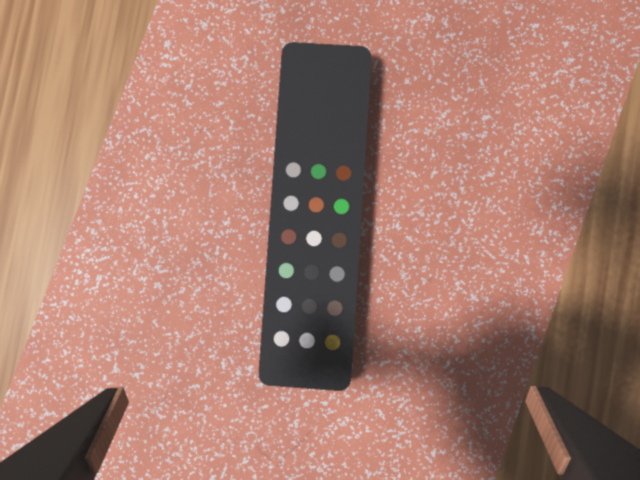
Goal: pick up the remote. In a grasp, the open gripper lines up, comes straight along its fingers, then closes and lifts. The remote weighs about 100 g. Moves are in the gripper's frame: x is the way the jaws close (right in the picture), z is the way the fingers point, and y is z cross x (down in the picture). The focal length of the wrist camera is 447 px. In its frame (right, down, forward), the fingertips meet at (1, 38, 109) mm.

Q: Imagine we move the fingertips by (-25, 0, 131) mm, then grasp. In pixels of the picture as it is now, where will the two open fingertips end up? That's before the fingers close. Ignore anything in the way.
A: (176, 174) and (374, 172)

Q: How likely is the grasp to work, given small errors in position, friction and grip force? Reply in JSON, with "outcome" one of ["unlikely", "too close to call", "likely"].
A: {"outcome": "likely"}

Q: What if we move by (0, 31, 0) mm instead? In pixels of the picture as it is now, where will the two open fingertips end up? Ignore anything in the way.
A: (154, 465) and (502, 465)

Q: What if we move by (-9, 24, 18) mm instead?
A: (139, 396) and (456, 396)

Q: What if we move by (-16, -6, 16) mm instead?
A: (83, 329) and (447, 327)

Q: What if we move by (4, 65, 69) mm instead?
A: (228, 362) and (444, 362)

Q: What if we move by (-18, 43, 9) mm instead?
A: (116, 460) and (427, 460)

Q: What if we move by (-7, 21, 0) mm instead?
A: (119, 444) and (481, 444)

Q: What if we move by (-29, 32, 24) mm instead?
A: (90, 398) and (386, 397)
